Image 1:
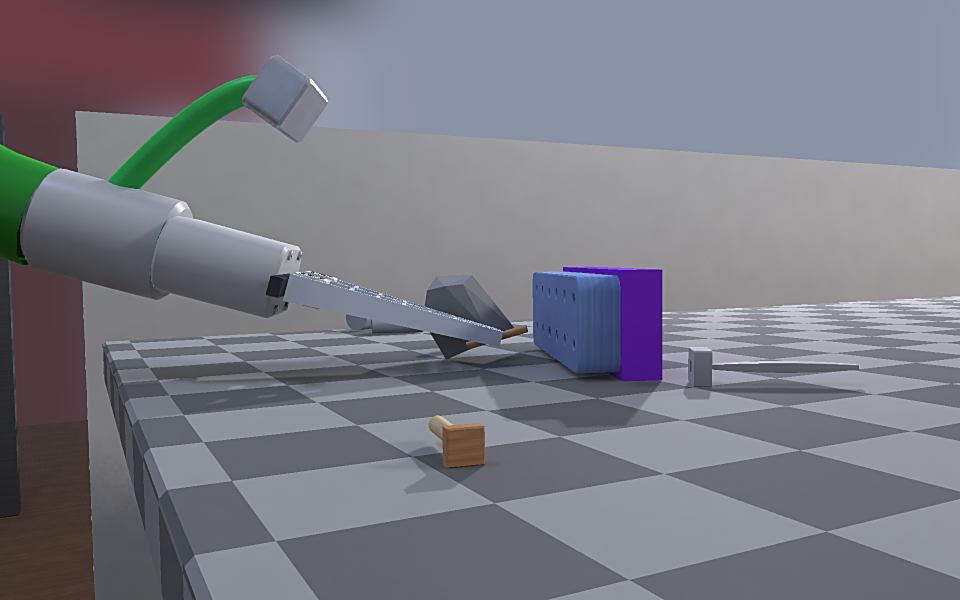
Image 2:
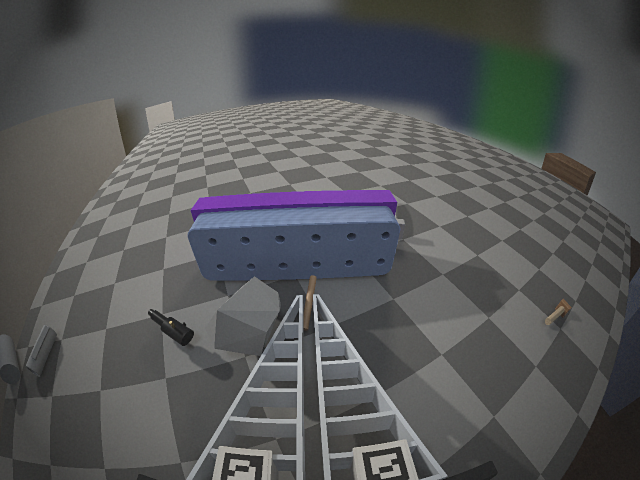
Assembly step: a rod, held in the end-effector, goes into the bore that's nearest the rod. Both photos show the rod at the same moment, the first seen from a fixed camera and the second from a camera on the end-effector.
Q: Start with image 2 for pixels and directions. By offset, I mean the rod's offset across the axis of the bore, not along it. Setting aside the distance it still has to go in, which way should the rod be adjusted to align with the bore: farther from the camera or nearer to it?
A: Farther
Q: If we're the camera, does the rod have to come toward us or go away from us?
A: away from us
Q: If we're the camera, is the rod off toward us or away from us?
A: toward us
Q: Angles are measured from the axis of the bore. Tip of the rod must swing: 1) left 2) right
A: 1
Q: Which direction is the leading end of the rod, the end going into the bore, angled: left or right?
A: right
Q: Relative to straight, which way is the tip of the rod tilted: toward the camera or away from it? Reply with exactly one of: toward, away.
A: toward
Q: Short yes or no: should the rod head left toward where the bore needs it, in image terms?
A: No
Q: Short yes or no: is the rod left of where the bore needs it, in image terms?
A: Yes
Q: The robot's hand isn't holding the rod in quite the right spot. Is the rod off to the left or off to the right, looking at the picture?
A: It's off to the left.
